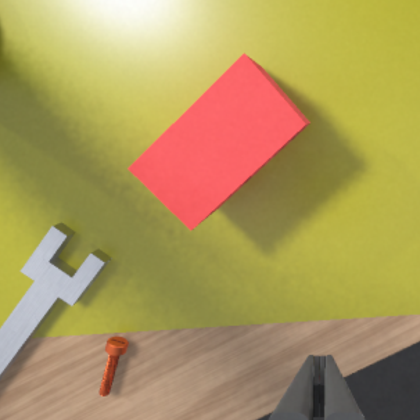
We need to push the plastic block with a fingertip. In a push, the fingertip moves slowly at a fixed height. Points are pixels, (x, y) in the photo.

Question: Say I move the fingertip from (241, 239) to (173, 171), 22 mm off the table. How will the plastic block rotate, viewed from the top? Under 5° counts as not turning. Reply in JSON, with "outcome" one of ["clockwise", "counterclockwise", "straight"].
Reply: {"outcome": "clockwise"}
